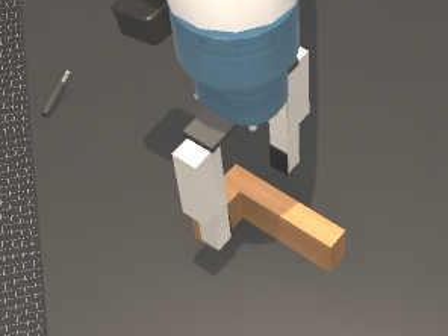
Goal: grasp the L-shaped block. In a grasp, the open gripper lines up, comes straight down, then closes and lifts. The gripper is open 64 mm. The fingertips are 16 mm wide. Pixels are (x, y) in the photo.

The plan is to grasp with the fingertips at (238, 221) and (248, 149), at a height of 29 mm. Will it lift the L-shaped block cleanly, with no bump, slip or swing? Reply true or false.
true
